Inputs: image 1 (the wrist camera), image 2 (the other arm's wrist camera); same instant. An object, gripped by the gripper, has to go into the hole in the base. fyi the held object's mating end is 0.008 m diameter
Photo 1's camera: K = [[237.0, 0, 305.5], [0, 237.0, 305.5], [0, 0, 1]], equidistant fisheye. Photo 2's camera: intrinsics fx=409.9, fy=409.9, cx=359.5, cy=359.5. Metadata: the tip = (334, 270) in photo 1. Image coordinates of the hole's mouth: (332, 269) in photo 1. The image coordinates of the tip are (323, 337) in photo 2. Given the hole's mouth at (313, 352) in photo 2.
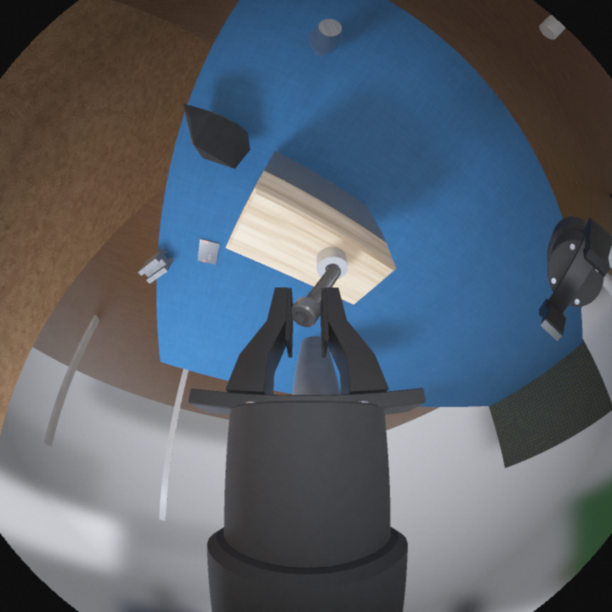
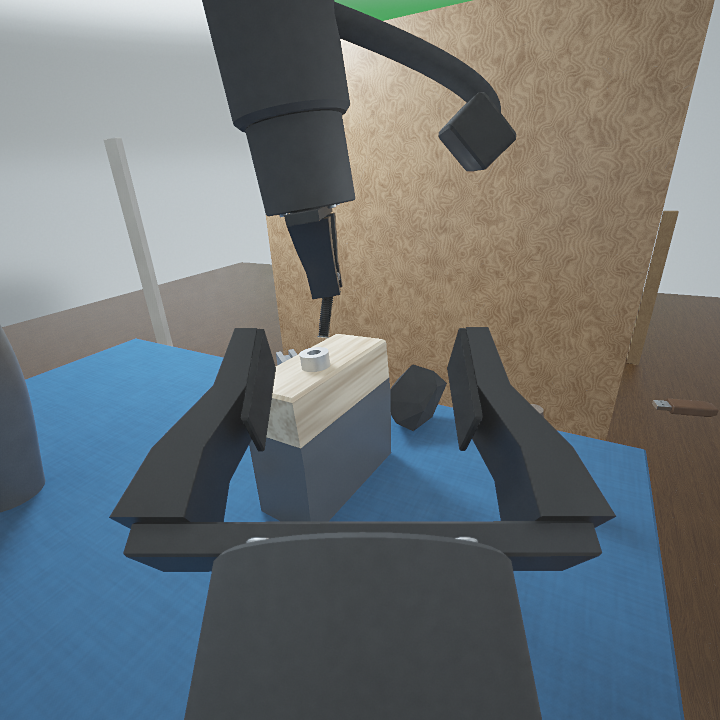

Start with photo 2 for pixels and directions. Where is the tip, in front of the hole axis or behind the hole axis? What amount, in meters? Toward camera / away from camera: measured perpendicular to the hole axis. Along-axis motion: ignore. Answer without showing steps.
0.001 m in front

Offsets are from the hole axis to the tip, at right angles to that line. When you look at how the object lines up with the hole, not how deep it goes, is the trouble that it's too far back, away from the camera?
No

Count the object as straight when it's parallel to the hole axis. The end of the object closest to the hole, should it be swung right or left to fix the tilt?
It should be swung right.

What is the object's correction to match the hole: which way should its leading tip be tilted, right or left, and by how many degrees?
Right, 15 degrees

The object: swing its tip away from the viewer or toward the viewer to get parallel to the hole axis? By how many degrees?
22 degrees away

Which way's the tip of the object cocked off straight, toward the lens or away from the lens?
Toward
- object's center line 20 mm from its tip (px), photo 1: (321, 289)
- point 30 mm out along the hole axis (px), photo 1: (335, 307)
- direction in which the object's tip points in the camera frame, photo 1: [0.41, -0.57, 0.71]
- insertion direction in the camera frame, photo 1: [0.01, -0.77, 0.63]
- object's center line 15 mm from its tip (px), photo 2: (325, 314)
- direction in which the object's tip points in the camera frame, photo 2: [-0.11, 0.99, -0.03]
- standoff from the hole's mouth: 0.010 m
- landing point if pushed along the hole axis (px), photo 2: (325, 351)
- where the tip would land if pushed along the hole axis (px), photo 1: (333, 259)

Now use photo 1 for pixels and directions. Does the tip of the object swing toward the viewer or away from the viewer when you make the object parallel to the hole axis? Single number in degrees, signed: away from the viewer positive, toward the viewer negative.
-16
